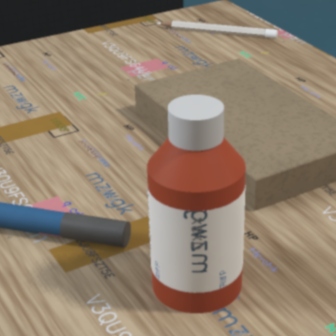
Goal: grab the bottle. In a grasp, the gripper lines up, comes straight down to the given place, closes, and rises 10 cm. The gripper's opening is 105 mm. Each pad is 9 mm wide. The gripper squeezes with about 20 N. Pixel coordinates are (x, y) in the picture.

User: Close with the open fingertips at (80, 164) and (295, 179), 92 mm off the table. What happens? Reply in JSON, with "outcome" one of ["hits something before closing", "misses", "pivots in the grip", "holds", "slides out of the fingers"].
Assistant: {"outcome": "misses"}
